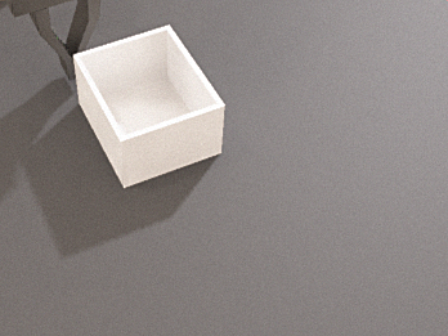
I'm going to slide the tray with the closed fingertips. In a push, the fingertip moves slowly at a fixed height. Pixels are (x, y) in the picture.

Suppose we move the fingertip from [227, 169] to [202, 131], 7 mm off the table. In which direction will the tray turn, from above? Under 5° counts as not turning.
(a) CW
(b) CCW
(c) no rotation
b
